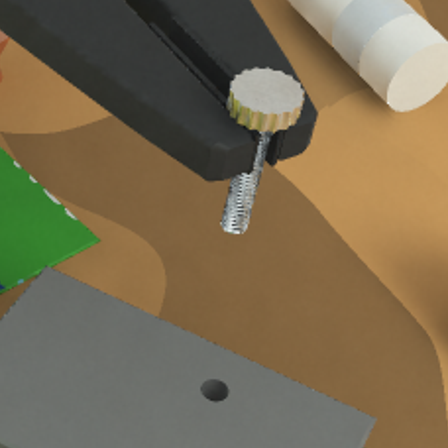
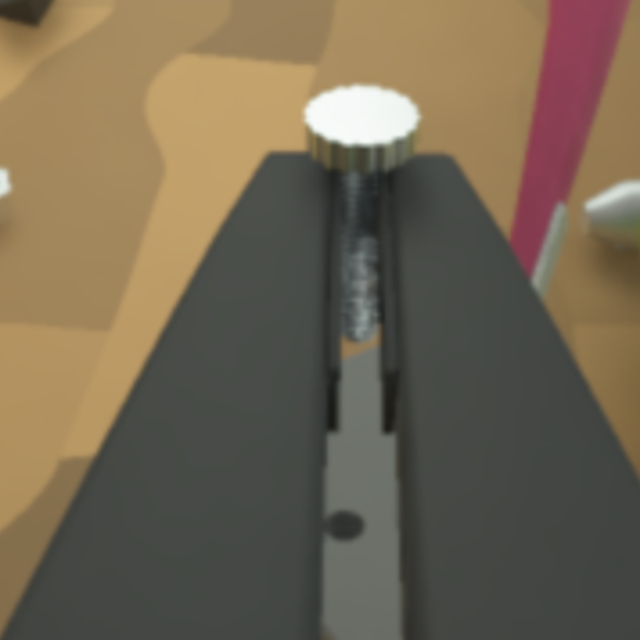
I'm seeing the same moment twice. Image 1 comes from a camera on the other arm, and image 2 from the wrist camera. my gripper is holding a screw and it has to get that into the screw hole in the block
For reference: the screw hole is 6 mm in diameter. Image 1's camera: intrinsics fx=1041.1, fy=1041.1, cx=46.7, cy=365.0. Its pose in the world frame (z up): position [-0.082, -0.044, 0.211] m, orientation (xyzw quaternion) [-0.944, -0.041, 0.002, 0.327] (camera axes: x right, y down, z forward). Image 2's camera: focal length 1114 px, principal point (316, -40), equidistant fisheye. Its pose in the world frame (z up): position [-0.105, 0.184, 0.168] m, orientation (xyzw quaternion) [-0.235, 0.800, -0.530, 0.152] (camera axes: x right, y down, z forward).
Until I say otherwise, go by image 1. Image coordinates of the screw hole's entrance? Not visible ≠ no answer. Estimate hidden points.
(214, 390)
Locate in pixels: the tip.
(234, 225)
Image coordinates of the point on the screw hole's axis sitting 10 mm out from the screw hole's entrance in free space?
(222, 361)
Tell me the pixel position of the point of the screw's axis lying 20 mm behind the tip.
(255, 140)
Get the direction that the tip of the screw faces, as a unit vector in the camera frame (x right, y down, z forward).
[-0.03, 0.61, 0.79]
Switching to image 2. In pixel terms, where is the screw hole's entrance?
(344, 525)
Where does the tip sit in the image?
(356, 331)
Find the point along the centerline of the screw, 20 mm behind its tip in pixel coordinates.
(360, 195)
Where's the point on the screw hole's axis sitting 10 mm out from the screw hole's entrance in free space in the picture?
(346, 483)
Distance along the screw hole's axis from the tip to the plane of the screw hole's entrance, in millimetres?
44.7 mm
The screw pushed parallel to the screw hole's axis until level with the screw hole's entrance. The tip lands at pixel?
(347, 552)
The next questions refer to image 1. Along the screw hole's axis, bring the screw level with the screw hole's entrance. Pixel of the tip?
(200, 374)
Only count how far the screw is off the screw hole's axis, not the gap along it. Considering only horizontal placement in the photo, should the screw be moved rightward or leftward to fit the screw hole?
It should be moved rightward.
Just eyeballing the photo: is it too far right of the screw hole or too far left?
It's too far left.
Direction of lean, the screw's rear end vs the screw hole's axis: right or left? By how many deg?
1° right
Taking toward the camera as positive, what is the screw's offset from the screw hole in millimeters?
-3.4 mm
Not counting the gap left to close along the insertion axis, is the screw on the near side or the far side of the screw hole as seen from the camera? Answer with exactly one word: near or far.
far
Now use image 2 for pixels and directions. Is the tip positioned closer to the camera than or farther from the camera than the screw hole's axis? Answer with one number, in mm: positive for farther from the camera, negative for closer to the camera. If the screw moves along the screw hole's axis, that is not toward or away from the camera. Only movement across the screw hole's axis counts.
-5.1
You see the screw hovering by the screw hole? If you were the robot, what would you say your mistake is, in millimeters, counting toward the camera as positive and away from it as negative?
+5.1 mm
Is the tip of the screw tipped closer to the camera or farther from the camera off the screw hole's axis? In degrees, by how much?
1° closer
